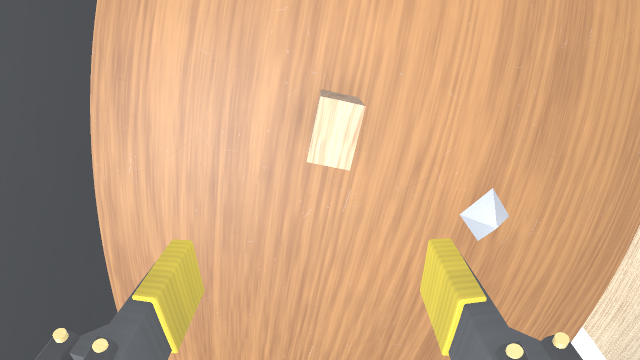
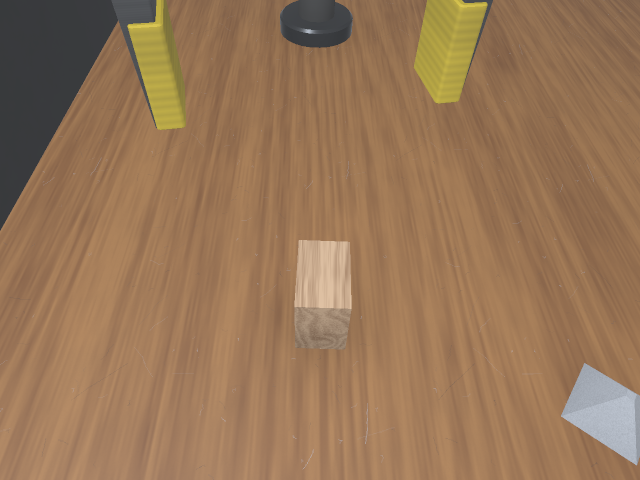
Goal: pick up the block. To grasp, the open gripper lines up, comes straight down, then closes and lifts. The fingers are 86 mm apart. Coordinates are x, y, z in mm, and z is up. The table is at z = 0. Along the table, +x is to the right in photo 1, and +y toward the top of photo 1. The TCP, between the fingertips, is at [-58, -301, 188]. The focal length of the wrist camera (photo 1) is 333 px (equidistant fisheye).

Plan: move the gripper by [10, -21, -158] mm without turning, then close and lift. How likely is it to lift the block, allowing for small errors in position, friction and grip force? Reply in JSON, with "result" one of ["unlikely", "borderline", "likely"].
{"result": "unlikely"}

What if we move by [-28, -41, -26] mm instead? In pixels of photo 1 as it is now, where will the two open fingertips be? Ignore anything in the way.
[180, 296] and [342, 302]

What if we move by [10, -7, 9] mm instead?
[220, 296] and [451, 292]

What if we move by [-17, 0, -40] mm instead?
[192, 218] and [366, 218]

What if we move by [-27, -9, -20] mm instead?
[164, 254] and [349, 259]

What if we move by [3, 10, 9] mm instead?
[194, 259] and [443, 258]

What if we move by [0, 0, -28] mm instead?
[218, 231] and [407, 230]

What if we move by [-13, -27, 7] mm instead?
[179, 325] and [386, 331]
